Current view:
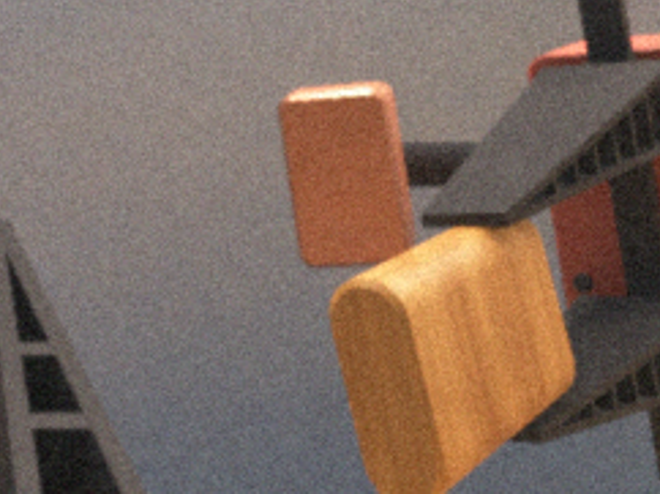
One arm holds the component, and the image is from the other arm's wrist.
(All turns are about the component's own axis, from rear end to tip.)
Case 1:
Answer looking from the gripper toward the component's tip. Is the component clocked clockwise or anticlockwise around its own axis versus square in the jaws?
Clockwise
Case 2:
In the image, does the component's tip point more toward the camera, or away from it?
Toward
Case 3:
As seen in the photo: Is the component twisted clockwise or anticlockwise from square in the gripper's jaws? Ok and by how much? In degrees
6° anticlockwise
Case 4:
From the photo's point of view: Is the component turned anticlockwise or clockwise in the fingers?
Anticlockwise
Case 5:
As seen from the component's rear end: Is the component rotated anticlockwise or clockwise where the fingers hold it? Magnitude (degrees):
6° clockwise
